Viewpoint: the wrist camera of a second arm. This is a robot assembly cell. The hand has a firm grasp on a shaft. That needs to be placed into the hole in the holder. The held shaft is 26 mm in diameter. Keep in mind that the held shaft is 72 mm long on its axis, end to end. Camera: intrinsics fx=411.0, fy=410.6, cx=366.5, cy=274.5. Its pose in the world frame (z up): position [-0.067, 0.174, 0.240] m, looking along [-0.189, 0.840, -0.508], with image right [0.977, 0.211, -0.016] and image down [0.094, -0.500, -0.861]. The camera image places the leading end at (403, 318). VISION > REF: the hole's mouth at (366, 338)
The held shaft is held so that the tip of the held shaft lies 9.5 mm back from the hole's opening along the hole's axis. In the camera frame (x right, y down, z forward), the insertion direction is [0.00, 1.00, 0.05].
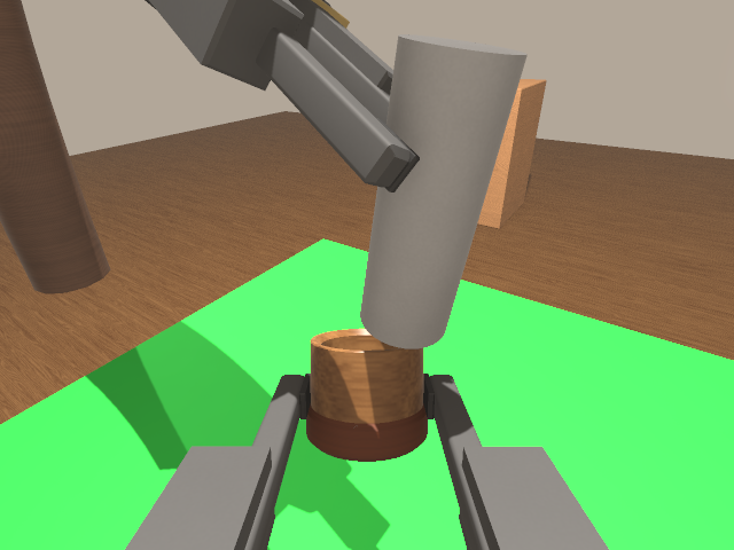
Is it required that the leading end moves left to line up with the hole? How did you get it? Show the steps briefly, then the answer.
Leading end at (403, 318), hole at (366, 338)
Gap along the axis ≈ 9.5 mm
Pushed straight in, it lands at (403, 349)
Its miss has a component of 35.9 px right
Scale that way ≈ 3.12 px/mm
Offset = 35.9 / 3.12 = 11.5 mm
=> yes
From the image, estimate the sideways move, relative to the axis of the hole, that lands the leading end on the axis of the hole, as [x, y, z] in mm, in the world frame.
[-13.8, 12.0, -7.5]
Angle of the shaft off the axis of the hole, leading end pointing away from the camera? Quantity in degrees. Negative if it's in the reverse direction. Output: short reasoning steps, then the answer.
If it were straight, the shaft would be seen about 81° from end-on
It's seen about 51° from end-on
Its rear end leans 81 - 51 = 30° toward the camera, so its leading end points away from the camera
=> +30
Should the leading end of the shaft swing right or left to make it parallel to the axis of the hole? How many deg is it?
8° right
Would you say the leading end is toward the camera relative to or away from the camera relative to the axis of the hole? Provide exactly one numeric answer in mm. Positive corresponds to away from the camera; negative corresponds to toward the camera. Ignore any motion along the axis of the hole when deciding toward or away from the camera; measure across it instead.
-16.1
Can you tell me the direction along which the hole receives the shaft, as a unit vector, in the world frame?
[0.08, -0.46, -0.89]
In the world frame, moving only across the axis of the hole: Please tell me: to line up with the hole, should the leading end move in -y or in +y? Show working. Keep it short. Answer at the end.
Move right ≈ -11.5 mm, along [0.98, 0.17, 0.00]
Move away from the camera ≈ 16.1 mm, along [-0.15, 0.87, -0.47]
y: -11.5 × 0.17 + 16.1 × 0.87 = 12.1 mm
=> +y
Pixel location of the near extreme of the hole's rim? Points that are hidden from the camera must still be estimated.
(364, 348)
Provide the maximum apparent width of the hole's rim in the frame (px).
92
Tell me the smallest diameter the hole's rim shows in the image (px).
19
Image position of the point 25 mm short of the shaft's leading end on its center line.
(418, 246)
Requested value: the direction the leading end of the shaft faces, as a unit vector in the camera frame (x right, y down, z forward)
[-0.12, 0.82, 0.55]
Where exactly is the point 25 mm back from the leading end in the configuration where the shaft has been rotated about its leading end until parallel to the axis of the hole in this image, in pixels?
(403, 234)
